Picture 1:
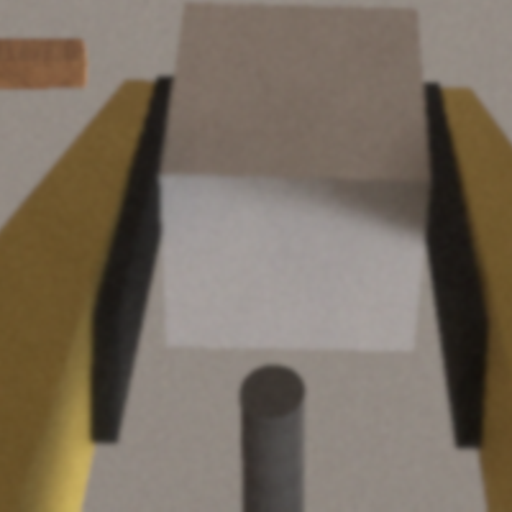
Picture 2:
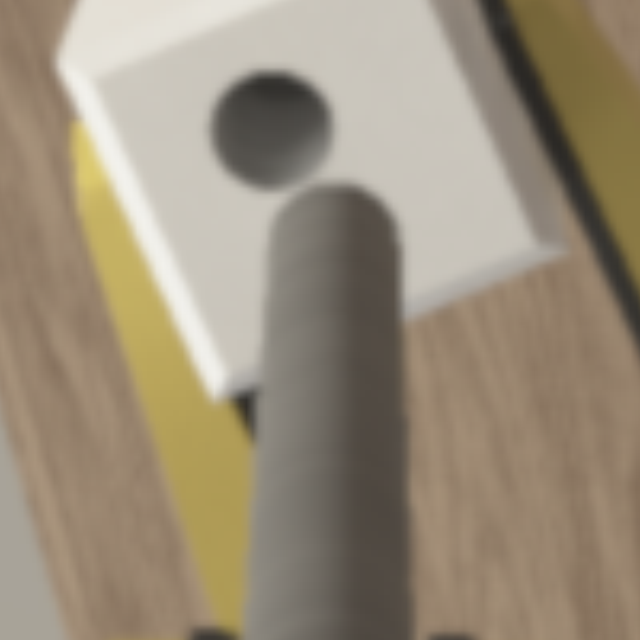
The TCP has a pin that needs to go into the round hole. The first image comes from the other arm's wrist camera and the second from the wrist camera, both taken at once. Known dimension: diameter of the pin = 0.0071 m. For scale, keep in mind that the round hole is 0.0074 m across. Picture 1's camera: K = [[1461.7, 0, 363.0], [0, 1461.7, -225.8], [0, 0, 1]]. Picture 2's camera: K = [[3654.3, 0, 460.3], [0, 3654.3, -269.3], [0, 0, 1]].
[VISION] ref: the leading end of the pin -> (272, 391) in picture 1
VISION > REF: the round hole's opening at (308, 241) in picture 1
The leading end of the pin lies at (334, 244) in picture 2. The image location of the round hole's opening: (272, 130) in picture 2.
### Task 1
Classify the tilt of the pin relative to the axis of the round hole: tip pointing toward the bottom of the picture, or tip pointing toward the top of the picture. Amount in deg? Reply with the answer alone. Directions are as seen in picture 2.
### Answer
up, 4°

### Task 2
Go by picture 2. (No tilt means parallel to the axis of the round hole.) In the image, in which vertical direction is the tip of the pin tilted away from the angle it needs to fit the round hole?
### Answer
Up

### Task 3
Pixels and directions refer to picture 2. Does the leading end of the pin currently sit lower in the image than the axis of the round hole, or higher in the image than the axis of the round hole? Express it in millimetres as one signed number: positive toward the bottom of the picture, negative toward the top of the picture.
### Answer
0.9

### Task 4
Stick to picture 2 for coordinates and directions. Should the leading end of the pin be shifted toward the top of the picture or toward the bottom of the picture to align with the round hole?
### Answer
up

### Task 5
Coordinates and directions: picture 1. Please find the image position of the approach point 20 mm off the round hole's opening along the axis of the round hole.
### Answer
(303, 369)

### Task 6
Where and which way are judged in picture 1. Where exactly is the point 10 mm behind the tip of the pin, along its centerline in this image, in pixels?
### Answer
(273, 454)

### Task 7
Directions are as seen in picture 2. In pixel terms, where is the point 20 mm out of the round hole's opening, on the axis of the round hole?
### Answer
(260, 226)

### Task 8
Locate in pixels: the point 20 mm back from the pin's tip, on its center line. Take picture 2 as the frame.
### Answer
(332, 395)

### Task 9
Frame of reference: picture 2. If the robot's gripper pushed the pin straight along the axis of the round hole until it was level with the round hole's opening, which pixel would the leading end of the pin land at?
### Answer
(338, 144)

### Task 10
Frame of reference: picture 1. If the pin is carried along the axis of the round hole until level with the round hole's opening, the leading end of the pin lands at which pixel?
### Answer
(275, 259)
